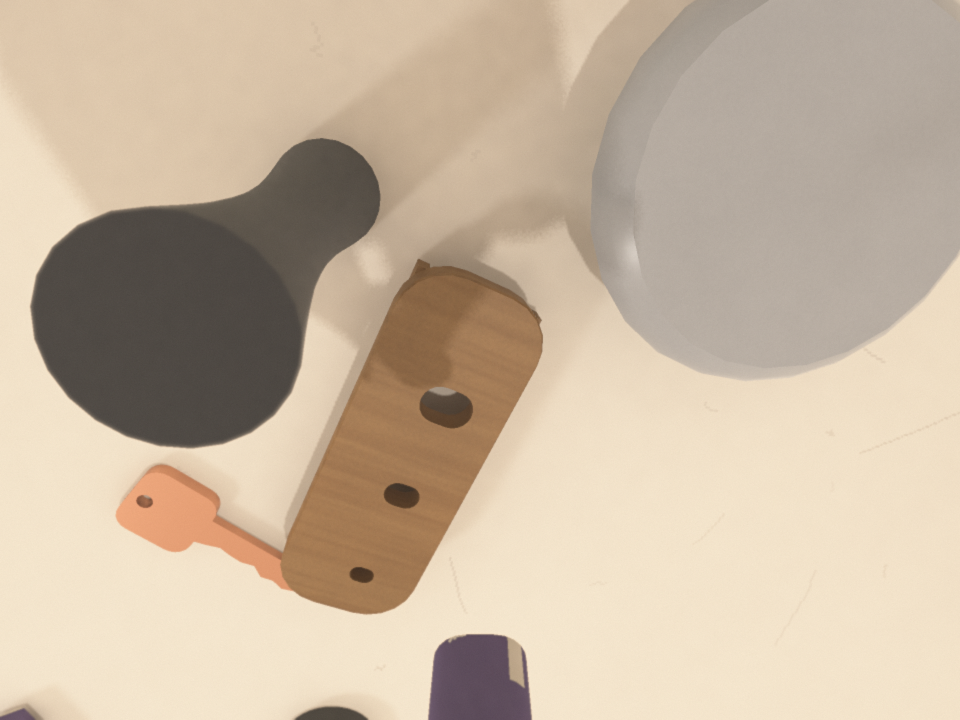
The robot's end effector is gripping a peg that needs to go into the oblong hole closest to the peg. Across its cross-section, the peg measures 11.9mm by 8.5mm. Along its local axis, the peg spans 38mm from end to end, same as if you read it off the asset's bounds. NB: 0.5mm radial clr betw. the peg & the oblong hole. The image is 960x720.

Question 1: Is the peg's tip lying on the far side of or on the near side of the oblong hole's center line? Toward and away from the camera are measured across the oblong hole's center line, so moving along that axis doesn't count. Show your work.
Tip at (479,661), oblong hole at (446,407)
Gap along the axis ≈ 69.1 mm
Pushed straight in, it lands at (449,412)
Its miss has a component of 4.7 px to the far side
Scale that way ≈ 3.82 px/mm
Offset = 4.7 / 3.82 = 1.2 mm
=> Far side

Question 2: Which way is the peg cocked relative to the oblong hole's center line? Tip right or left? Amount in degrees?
6° right

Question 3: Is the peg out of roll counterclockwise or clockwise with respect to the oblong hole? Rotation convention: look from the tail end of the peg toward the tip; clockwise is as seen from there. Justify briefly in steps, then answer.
Across its tip, its midline runs from (433,661) to (526,661)
Matched to the oblong hole, that would run from (438,645) to (521,676)
So it's rolled about 26° counterclockwise
=> Counterclockwise

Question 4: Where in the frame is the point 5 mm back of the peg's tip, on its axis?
(479,694)

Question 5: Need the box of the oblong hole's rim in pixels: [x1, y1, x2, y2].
[419, 386, 473, 428]

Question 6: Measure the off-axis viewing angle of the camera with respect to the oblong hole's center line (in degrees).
27

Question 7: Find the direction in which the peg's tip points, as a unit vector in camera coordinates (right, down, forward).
[0.00, -0.32, 0.95]

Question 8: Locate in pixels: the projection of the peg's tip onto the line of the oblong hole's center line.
(475,654)

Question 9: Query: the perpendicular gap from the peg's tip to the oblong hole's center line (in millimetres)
1.3
